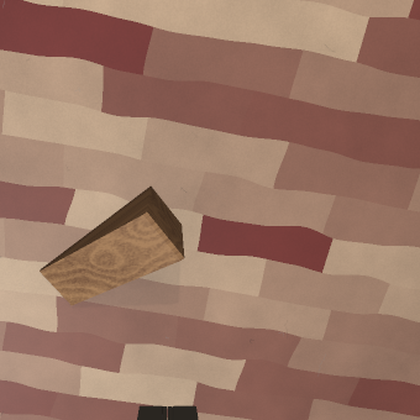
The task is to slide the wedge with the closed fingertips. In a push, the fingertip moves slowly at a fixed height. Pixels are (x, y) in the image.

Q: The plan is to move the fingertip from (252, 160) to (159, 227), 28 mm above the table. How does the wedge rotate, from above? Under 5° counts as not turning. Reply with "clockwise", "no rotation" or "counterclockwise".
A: no rotation
